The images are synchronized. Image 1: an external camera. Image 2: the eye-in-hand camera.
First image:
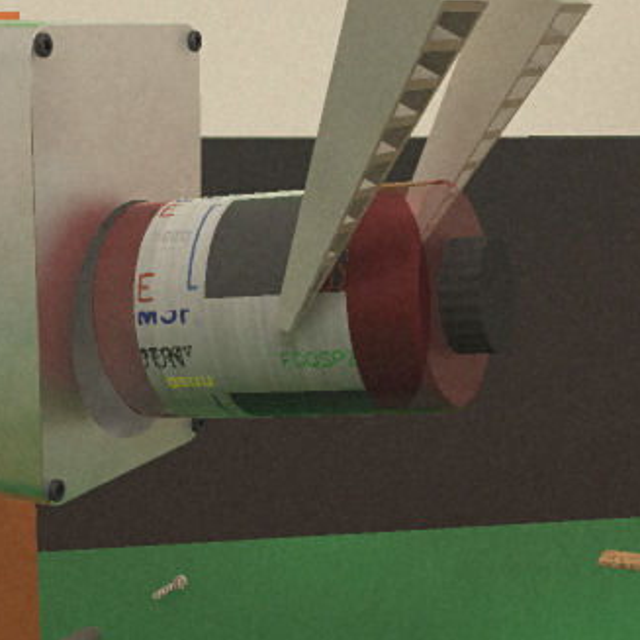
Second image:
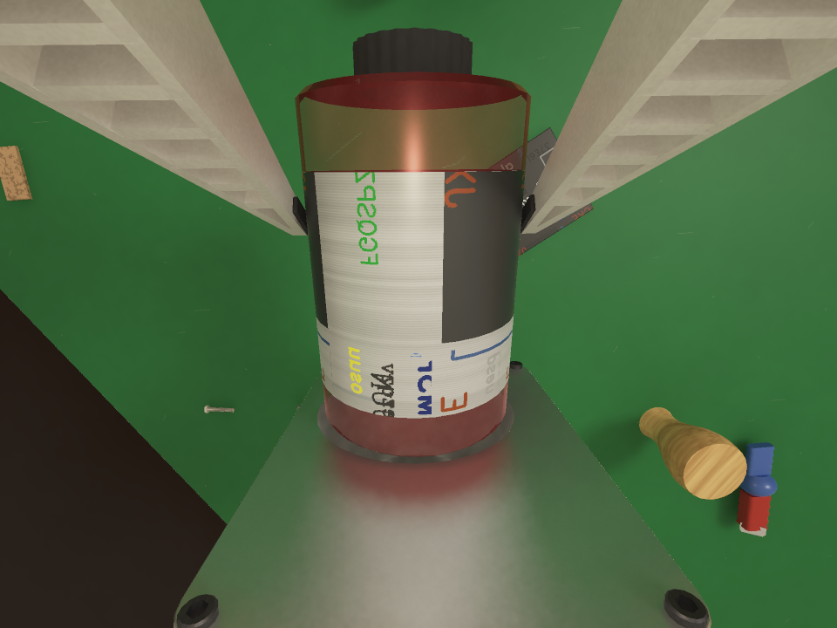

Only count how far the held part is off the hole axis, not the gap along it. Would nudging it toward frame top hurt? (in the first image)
Yes
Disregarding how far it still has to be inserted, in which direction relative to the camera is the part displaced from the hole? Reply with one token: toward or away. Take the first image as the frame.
toward
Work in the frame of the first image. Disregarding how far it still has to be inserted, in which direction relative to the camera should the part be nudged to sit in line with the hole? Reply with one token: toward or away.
away
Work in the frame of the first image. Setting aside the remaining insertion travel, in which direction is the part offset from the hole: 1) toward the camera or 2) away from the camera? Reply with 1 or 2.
1
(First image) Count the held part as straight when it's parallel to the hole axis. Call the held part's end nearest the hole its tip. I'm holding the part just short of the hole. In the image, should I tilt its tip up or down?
Up
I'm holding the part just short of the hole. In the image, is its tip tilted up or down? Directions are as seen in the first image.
Down
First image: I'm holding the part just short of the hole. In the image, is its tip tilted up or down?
Down
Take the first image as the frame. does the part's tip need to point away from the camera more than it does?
no
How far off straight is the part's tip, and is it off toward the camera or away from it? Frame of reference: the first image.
2°, away from the camera
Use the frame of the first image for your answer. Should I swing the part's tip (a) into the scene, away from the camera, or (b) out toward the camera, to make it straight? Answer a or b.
b
